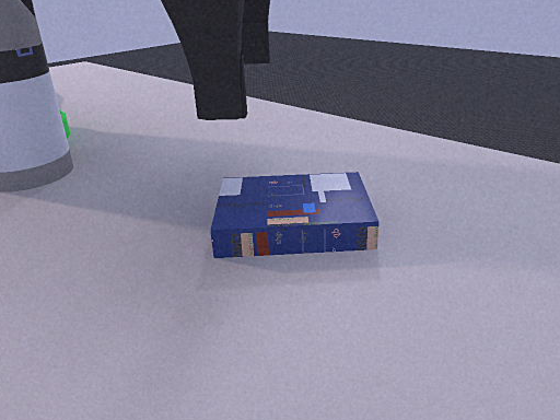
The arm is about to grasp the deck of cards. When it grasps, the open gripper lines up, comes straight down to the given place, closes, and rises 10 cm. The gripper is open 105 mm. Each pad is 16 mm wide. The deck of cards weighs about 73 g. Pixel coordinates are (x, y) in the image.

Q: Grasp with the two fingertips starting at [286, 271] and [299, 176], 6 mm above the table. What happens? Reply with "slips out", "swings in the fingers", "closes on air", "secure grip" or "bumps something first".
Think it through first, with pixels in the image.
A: Way in: clear.
The fingers overlap it by 12 mm from their tips.
Width at the pads: 63 mm
Once gripped, the pads press on it about 5° from head-on.
Weight: about 73 g
Center of mass: [293, 210], 0 mm horizontally from the middle of where it's gripped
The pads can hold that.
Answer: secure grip
